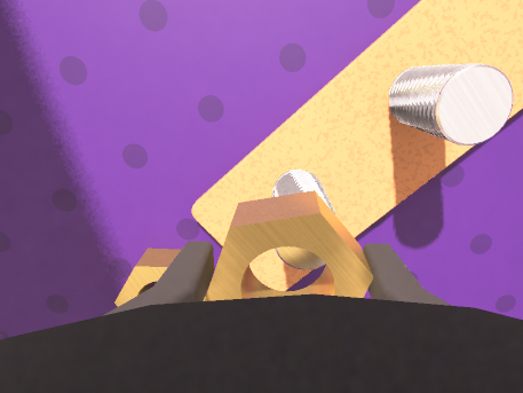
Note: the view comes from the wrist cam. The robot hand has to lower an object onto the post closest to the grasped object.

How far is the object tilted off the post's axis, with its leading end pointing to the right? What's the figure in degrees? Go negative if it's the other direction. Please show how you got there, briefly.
Leading end at [287, 256]
20 mm back along its center line: [287, 289]
If it were straight, that would be at [290, 289]
The difference has a component of 2.4 px to the left
At about 3.87 px/mm, that's 2.4 / 3.87 = 0.6 mm
Its tail end leans asin(0.6 / 20) = 2° that way, so its leading end points to the right
So: 2
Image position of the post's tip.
[307, 239]
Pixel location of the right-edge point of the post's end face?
[340, 235]
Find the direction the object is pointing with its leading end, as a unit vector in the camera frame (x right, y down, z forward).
[-0.01, -0.38, 0.92]
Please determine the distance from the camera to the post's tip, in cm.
13.5 cm
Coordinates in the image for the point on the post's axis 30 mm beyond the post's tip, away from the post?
[317, 283]
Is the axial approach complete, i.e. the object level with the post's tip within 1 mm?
No
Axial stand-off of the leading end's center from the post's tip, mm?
12.4 mm
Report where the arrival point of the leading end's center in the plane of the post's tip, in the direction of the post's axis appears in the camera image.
[286, 240]
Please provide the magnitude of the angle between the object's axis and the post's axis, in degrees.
2°
